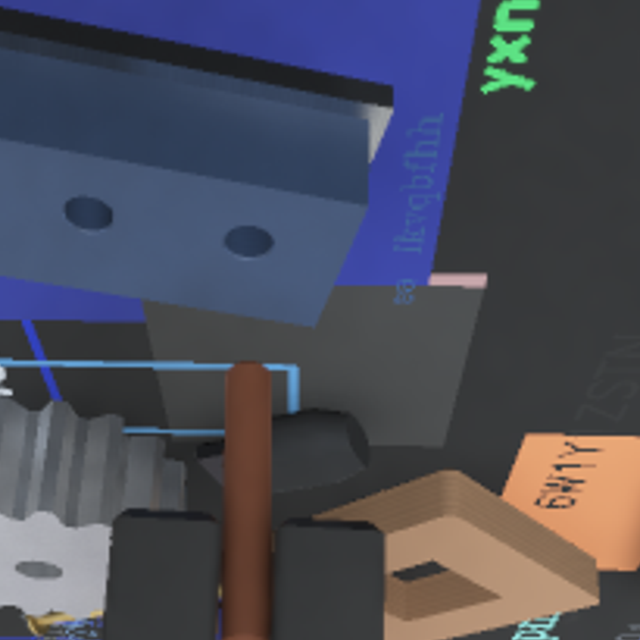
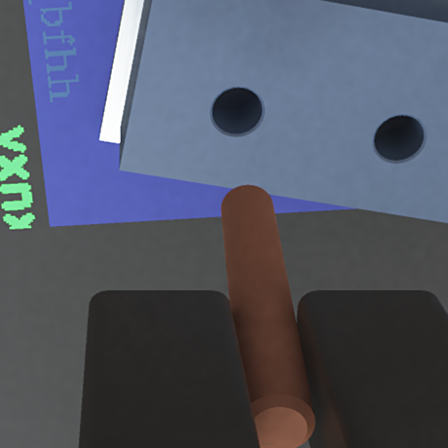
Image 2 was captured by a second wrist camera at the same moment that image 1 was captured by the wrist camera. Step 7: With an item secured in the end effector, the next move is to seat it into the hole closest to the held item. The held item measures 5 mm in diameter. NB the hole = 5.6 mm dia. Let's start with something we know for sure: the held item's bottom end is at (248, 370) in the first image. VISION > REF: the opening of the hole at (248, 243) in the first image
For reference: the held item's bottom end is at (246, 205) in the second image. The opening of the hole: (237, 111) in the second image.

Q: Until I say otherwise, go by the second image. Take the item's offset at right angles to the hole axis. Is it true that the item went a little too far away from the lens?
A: Yes

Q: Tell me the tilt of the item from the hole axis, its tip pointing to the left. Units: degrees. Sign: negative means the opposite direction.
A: -2

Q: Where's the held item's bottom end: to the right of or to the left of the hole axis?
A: Left

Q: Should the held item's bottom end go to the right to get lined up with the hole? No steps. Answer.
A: Yes
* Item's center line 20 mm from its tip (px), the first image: (246, 539)
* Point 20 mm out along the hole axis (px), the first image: (239, 390)
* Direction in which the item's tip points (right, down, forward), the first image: [0.01, -0.92, 0.39]
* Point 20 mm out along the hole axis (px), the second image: (259, 194)
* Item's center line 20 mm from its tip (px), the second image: (264, 327)
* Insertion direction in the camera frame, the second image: [0.00, -0.46, 0.89]
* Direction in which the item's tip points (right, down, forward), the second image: [0.04, -0.47, 0.88]
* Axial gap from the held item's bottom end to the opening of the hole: 18.5 mm
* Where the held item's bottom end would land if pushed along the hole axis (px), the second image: (228, 127)
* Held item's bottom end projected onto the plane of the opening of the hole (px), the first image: (256, 232)
